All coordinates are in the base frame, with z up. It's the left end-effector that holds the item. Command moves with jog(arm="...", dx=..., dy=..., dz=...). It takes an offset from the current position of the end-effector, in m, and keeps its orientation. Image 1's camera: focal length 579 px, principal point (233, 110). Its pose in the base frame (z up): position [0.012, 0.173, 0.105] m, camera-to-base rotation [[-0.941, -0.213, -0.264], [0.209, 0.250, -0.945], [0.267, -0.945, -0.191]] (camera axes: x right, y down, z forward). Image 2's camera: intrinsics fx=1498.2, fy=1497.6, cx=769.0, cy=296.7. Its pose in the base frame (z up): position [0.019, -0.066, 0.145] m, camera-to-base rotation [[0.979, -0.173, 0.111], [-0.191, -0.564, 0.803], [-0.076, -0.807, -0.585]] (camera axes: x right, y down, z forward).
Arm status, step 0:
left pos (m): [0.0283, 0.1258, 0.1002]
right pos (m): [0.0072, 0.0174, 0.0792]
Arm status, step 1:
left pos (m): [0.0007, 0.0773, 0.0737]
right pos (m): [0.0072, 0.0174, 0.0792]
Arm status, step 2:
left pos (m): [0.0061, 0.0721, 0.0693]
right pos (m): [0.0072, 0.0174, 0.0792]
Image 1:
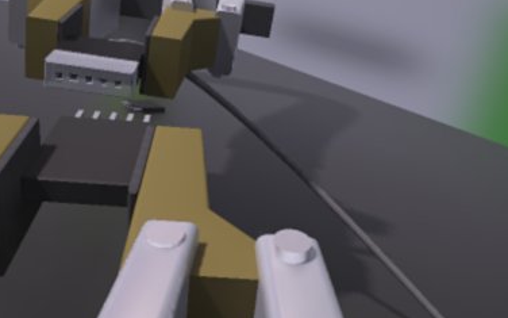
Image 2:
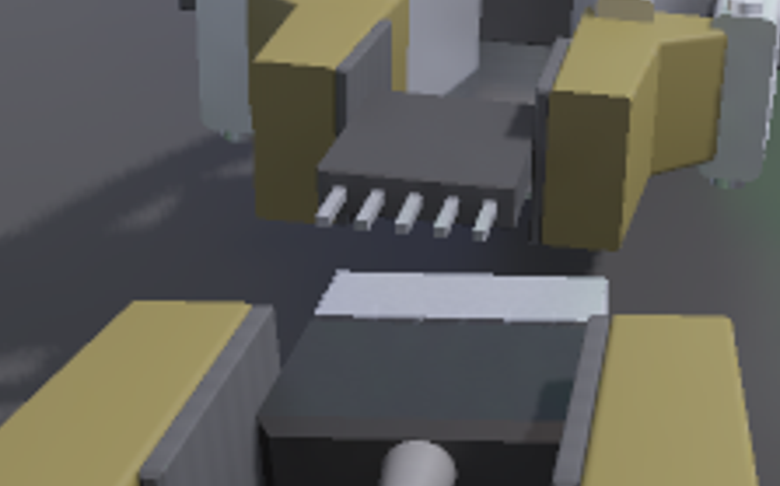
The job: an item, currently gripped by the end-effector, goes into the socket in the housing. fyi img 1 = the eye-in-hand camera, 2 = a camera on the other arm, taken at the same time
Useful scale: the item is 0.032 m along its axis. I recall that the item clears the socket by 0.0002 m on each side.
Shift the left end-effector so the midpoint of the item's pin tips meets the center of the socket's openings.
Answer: jog(arm="left", dx=0.0066, dy=-0.0184, dz=0.0023)
